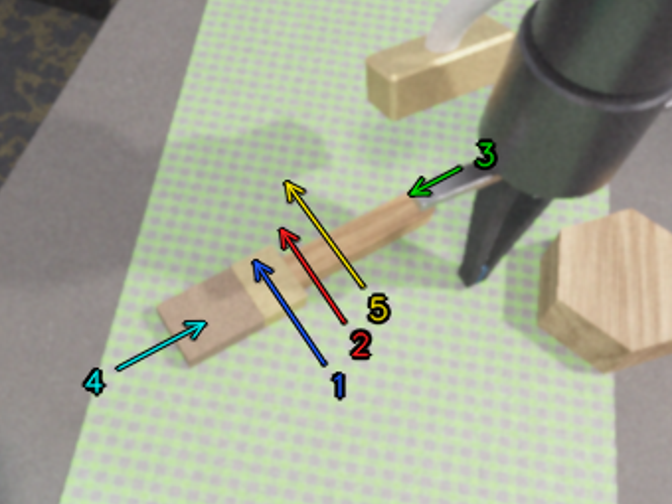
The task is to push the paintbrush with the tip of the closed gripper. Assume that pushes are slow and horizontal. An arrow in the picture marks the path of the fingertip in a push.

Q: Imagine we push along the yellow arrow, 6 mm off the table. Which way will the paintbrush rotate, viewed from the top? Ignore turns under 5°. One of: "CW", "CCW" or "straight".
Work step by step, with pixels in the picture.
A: The push goes from (362, 286) to (287, 183).
In the picture, it goes mostly up.
The center of mass is at (288, 275).
The push's line passes right of the center of mass.
Pushing up, right of the center of mass, turns it counterclockwise.
Answer: CCW
